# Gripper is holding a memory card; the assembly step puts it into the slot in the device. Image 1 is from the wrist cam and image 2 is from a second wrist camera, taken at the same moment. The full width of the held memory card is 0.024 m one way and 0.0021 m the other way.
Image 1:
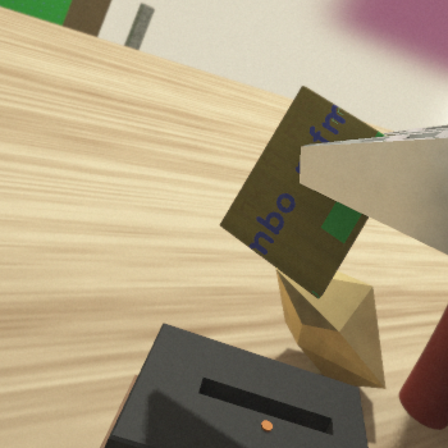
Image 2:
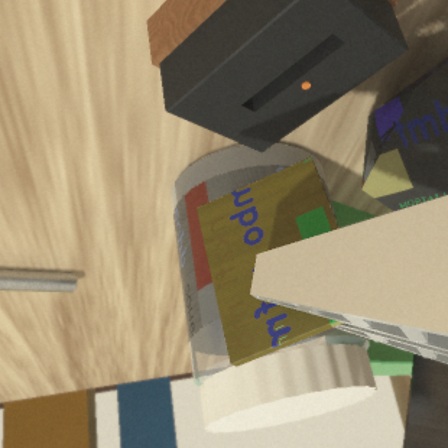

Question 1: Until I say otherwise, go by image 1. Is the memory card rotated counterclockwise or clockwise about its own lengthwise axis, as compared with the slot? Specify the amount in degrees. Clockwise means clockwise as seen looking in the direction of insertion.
clockwise, 24.0 degrees
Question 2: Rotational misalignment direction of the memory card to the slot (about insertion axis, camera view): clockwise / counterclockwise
clockwise
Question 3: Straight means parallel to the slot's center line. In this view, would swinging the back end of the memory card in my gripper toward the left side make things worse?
No
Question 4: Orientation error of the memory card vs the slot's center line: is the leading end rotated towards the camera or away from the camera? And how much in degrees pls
towards, 4.0 degrees
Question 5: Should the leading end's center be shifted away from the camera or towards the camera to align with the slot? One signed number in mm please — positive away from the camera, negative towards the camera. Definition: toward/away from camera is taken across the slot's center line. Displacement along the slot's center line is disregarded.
-4.6
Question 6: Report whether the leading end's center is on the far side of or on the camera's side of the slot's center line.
far side
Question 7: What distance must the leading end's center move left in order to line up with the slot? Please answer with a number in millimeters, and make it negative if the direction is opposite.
-11.0
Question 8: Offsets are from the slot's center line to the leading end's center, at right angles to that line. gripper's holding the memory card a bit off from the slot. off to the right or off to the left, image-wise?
to the left
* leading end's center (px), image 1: (269, 260)
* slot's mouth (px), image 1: (268, 406)
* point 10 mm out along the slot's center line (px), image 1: (289, 359)
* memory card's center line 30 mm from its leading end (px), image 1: (349, 125)
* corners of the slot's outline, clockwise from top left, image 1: (203, 377), (332, 418), (333, 435), (198, 393)
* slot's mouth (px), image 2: (290, 75)
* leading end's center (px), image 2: (255, 184)
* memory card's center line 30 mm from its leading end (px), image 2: (297, 327)
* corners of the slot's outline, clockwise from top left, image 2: (241, 105), (332, 33), (345, 43), (254, 112)
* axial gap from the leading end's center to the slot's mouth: 23.3 mm
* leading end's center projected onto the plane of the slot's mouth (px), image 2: (235, 89)
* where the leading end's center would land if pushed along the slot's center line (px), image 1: (222, 366)
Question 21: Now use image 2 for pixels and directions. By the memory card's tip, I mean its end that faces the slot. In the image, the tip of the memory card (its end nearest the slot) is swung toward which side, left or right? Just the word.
left
